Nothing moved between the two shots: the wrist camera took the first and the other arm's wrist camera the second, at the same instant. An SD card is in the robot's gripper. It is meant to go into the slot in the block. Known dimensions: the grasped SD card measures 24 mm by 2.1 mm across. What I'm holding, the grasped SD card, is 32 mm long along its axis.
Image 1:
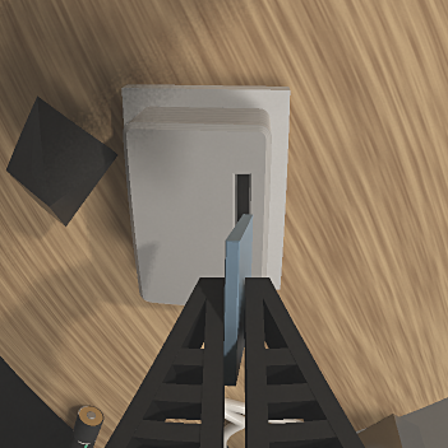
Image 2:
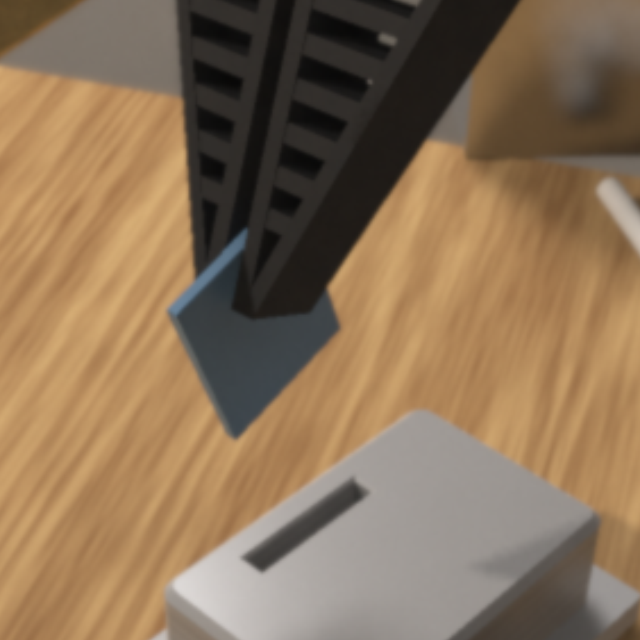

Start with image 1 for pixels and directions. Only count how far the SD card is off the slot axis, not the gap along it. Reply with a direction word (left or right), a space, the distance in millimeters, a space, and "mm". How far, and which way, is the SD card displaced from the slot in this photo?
right 2.3 mm
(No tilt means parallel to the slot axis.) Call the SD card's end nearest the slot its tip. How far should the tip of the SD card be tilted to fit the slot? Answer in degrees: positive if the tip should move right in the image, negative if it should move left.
-4°
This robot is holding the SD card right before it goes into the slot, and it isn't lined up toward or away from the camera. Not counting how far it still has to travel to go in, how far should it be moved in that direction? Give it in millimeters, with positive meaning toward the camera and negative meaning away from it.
-3.6 mm
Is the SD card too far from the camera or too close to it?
Too close to the camera, by 3.6 mm.
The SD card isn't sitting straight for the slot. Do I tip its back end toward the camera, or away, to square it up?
Away
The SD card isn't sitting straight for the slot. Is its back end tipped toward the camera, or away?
Toward
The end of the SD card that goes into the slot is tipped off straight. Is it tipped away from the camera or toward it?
away
